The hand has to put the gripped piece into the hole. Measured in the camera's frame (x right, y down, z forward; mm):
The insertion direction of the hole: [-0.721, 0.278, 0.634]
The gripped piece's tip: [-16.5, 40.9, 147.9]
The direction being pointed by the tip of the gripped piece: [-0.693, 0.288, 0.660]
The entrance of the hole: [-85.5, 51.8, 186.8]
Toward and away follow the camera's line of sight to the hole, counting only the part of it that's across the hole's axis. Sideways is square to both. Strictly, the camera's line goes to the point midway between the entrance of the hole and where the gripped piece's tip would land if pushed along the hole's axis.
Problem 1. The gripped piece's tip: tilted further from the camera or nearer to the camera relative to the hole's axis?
further
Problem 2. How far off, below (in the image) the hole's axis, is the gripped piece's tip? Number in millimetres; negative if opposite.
11
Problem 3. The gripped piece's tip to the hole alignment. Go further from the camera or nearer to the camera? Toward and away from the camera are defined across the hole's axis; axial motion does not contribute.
nearer
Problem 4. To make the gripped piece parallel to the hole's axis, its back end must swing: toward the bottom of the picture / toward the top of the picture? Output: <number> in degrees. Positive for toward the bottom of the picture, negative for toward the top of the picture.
1
